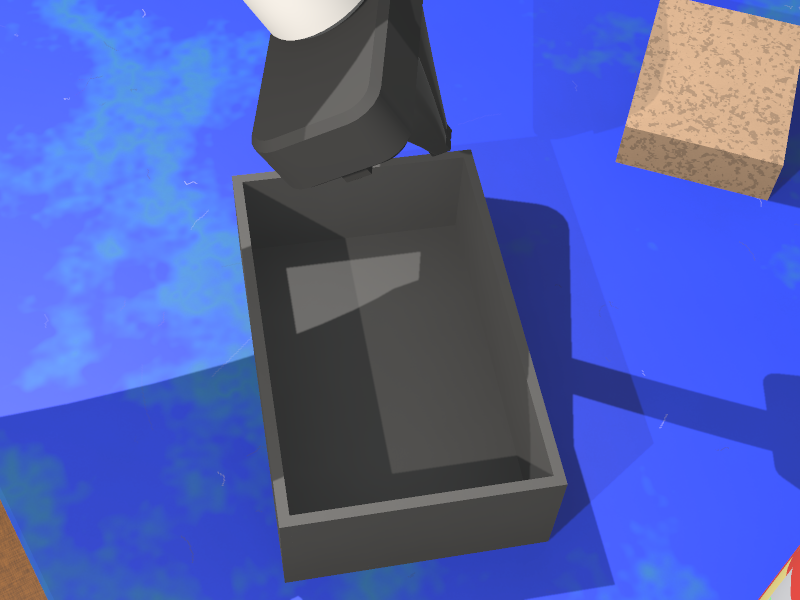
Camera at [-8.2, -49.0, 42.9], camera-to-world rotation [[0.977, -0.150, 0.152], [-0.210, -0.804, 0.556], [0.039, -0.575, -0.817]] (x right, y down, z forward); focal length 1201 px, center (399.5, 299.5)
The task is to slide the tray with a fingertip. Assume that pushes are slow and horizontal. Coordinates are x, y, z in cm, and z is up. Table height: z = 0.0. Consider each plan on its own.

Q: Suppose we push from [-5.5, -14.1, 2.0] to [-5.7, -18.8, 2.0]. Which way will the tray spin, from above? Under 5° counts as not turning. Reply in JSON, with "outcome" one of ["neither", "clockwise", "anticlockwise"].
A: {"outcome": "anticlockwise"}

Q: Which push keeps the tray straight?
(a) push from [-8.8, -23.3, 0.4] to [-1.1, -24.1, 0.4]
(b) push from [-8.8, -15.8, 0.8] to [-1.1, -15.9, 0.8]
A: (a)

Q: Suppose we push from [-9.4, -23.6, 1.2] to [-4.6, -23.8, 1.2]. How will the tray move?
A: It slides along with almost no turn.
